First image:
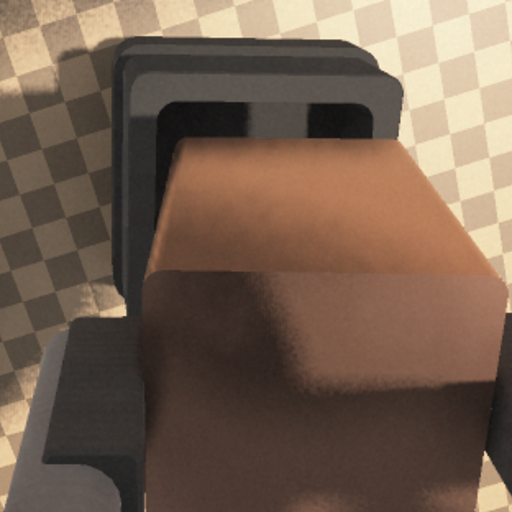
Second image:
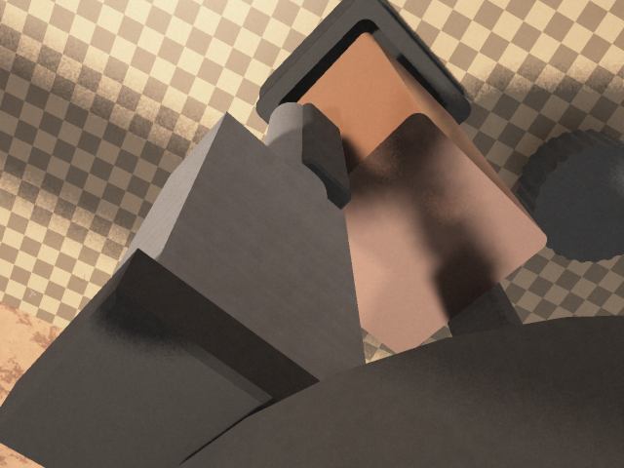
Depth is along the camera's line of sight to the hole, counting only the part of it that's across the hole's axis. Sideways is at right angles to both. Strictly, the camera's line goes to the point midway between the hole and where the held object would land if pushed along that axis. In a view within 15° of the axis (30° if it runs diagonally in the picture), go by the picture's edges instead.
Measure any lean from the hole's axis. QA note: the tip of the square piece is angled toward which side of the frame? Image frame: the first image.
Right

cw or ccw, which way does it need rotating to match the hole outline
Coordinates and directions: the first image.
cw

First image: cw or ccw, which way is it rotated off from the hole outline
ccw

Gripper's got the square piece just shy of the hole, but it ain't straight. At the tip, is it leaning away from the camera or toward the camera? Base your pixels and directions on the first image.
Away

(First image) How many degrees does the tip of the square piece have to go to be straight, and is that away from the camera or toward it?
5°, toward the camera

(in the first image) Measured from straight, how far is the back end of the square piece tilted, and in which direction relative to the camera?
5°, toward the camera
